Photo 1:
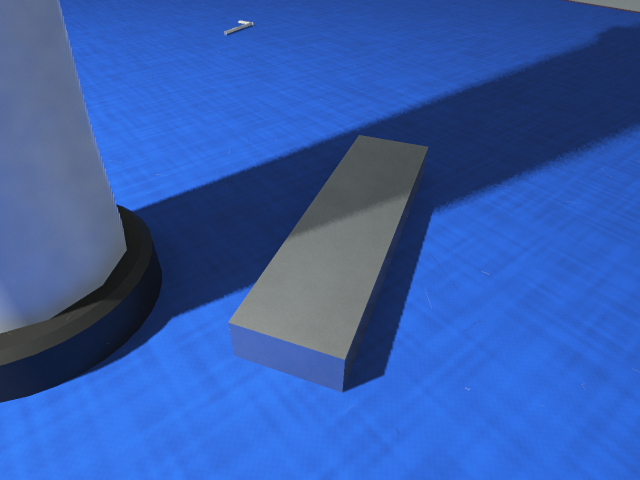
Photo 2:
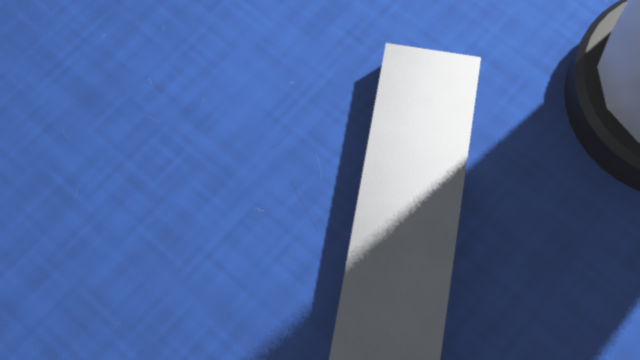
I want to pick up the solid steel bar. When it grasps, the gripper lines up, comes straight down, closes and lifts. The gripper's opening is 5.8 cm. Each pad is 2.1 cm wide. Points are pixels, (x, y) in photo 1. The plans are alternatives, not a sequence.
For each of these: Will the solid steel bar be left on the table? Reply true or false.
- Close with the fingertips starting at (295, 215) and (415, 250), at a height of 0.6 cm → false
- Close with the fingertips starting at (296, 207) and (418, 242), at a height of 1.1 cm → false
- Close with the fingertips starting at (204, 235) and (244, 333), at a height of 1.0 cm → true
